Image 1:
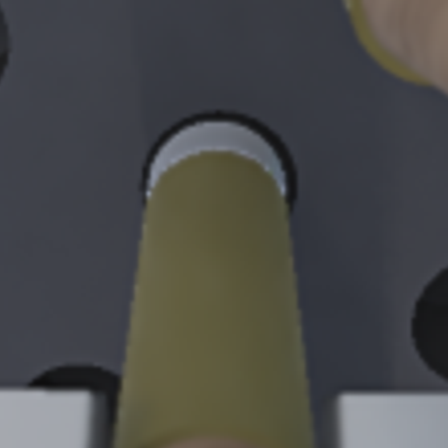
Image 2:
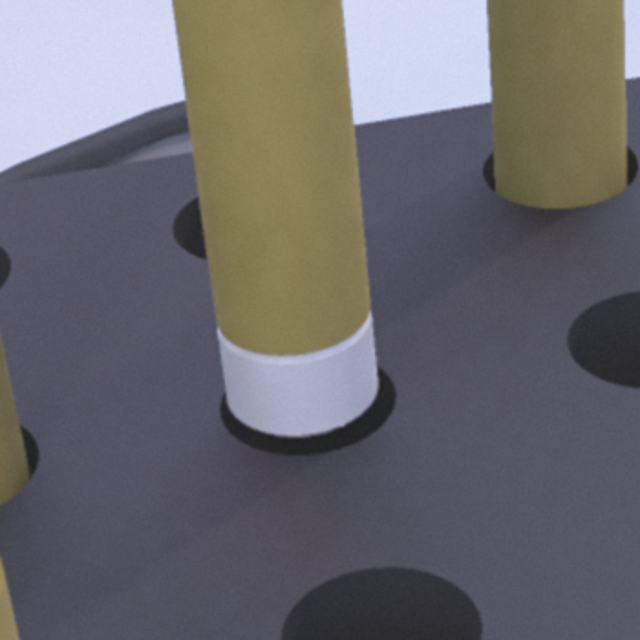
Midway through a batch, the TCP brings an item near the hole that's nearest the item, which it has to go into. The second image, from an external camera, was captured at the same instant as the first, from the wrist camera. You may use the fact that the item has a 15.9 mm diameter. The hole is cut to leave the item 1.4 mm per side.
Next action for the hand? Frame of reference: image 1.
It's lined up and straight, so slide it straight in.

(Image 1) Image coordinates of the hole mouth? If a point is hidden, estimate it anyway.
x=219, y=186

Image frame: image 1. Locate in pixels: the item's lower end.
x=216, y=183

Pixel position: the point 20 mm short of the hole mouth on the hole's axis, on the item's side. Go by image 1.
x=219, y=252

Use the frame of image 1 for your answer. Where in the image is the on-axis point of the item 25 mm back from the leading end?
x=215, y=268

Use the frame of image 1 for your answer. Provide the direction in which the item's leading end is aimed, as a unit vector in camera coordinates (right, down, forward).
[0.04, -0.46, 0.89]

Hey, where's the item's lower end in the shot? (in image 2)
x=303, y=397

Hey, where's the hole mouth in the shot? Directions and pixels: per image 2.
x=308, y=401

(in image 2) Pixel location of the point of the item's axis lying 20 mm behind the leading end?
x=284, y=235

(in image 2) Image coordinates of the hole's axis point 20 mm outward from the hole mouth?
x=289, y=240

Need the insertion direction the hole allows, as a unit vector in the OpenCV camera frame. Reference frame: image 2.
[0.08, 0.80, 0.60]

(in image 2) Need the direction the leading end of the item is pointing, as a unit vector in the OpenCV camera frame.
[0.08, 0.80, 0.60]

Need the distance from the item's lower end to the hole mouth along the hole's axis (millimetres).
1.1

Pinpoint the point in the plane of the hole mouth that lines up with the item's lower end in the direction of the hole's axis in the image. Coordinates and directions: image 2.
x=304, y=406

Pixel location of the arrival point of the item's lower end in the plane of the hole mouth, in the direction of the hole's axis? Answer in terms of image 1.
x=216, y=180

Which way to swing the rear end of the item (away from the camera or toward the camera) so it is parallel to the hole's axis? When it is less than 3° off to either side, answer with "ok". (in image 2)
ok
